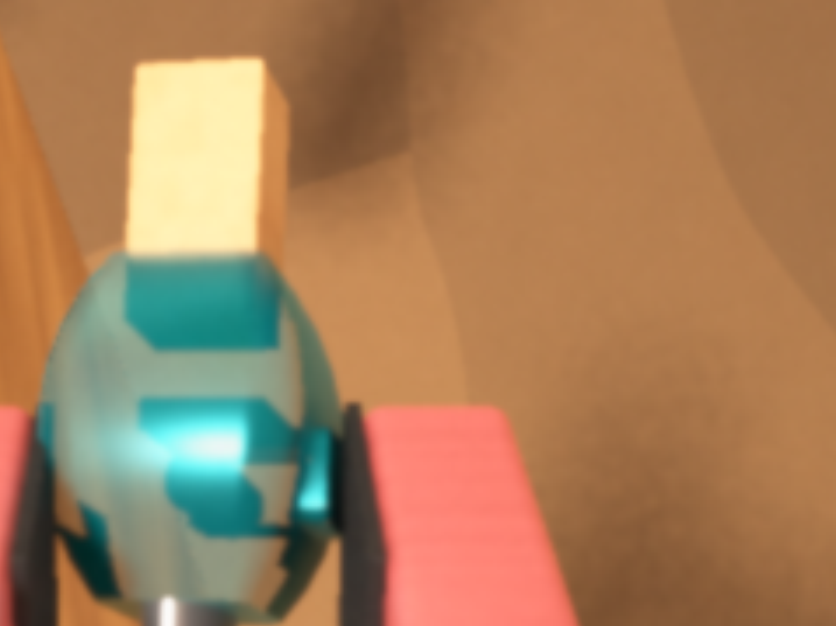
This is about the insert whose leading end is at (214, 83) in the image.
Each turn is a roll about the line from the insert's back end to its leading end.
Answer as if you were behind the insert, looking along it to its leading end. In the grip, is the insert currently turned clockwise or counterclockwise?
counterclockwise
